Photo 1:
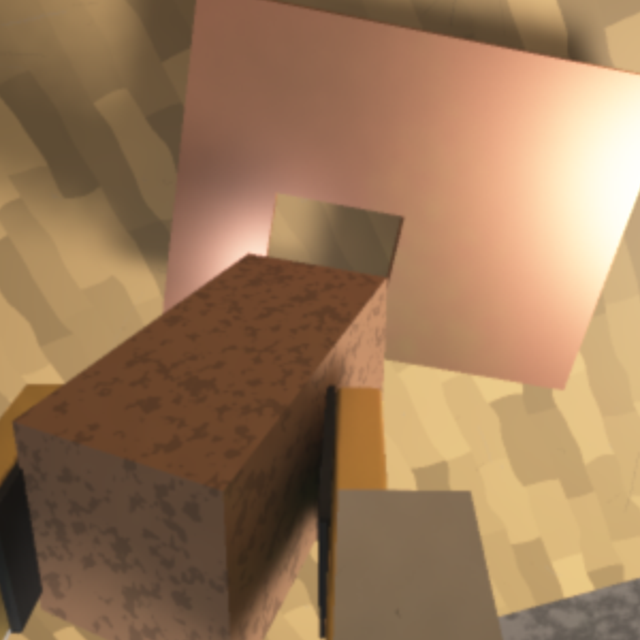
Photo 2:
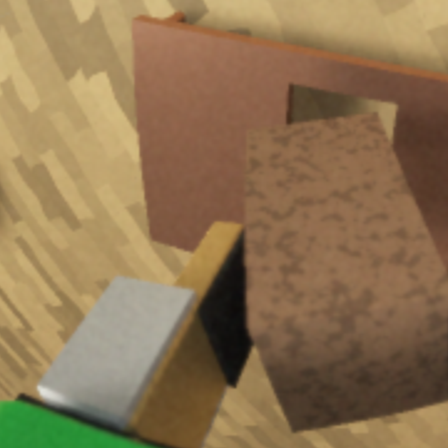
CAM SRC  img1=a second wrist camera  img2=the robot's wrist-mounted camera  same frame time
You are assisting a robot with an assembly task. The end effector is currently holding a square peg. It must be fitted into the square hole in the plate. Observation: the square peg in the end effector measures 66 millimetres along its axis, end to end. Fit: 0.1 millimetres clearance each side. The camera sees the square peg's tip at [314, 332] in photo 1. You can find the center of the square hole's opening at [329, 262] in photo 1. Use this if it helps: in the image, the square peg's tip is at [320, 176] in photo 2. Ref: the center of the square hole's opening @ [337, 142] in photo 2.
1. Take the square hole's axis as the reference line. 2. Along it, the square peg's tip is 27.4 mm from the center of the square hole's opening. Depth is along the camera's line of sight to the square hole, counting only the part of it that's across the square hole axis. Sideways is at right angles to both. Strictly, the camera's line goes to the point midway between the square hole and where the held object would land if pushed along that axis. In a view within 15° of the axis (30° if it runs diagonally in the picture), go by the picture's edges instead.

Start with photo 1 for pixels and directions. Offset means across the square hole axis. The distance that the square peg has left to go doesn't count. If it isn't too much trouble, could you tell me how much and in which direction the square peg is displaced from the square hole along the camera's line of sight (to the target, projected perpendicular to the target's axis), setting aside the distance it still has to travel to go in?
4.5 mm away from the camera
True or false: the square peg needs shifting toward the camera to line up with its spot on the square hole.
True
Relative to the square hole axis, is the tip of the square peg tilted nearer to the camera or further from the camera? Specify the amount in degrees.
1 degree further
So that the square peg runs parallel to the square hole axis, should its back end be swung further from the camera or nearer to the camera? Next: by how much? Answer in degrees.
1 degree further
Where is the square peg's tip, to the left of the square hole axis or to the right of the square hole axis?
Left
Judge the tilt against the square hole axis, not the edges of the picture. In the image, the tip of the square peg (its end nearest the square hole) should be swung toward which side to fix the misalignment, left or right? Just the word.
left
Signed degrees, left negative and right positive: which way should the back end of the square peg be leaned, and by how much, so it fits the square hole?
+21°
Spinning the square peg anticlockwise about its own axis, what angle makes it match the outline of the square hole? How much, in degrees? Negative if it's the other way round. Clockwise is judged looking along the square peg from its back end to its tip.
-11
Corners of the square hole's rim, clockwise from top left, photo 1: [276, 192], [404, 216], [378, 326], [257, 305]
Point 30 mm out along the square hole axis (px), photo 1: [323, 322]
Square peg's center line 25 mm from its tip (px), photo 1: [263, 392]
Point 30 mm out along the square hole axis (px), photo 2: [312, 193]
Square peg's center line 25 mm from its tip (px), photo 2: [332, 234]
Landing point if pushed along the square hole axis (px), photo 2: [342, 130]
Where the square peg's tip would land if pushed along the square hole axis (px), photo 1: [321, 276]
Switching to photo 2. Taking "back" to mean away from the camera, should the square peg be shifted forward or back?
back
